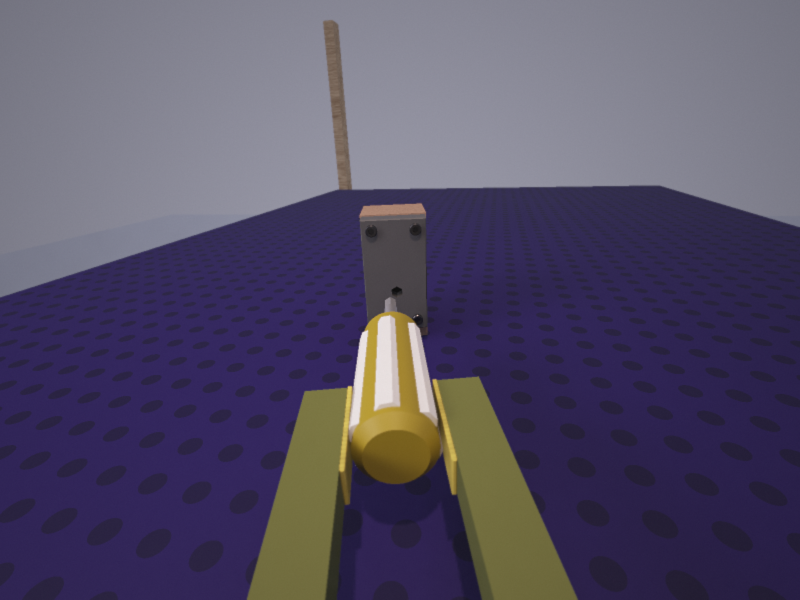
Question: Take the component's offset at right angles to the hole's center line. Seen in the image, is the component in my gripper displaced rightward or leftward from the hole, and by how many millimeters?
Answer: Leftward, 3.4 mm

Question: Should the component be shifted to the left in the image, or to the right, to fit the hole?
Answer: It should be shifted to the right.

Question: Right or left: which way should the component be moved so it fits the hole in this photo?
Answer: right

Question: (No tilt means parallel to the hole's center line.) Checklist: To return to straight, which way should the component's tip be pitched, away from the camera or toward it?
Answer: The tip should be pitched 2° toward the camera.
